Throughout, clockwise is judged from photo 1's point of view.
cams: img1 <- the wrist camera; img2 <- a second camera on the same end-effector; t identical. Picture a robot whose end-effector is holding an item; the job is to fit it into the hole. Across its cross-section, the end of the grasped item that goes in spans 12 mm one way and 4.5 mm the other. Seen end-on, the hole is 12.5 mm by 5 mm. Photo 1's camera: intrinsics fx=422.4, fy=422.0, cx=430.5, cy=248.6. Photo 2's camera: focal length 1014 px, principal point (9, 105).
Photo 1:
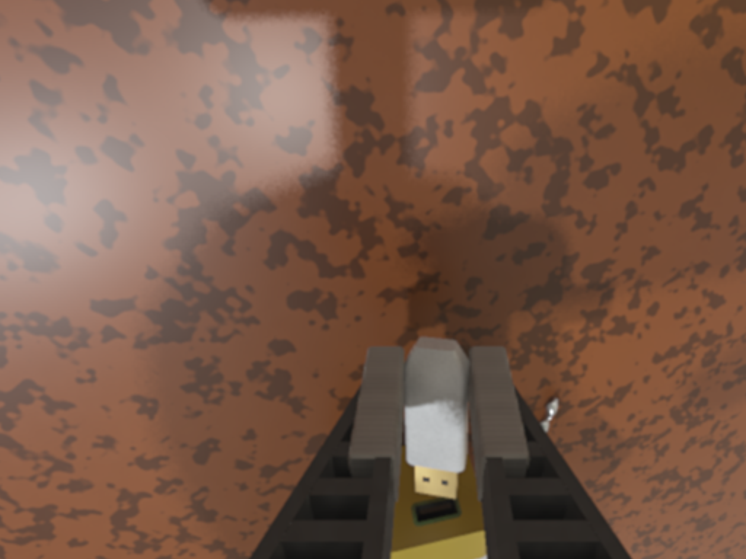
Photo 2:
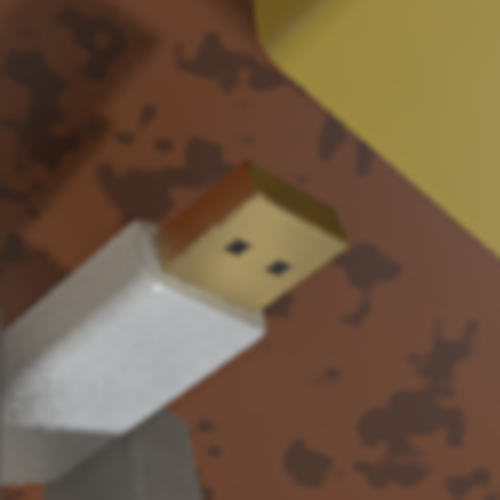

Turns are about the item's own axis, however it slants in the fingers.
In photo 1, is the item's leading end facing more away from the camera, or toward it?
Away

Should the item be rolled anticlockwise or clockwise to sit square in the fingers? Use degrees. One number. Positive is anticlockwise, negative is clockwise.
11

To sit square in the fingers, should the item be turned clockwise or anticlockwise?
Anticlockwise
